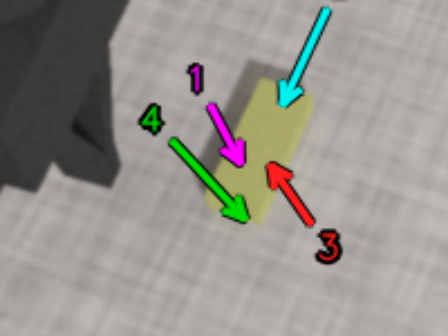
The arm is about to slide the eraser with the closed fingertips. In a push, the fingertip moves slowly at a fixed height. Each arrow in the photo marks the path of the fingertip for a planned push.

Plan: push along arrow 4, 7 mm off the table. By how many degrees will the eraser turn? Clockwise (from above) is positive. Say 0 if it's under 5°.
-38
